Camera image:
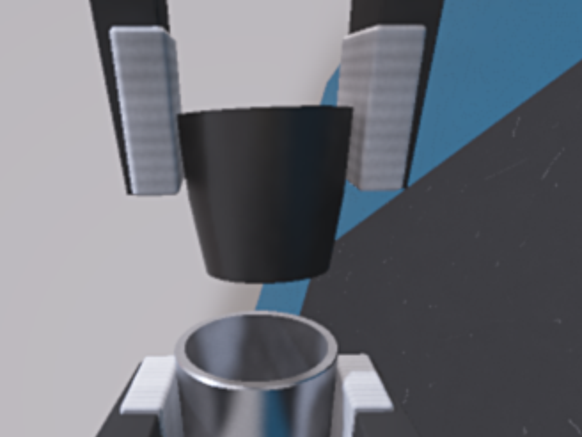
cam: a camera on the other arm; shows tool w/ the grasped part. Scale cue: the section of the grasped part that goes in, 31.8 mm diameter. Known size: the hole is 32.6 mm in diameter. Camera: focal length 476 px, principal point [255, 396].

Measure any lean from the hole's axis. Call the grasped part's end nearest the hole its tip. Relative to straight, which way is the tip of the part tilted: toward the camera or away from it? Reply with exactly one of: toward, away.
toward
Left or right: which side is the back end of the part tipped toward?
Left
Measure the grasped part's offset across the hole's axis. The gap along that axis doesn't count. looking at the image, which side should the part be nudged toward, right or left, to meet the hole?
left
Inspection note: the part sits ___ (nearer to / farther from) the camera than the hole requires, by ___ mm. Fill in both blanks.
Farther from, 6.3 mm
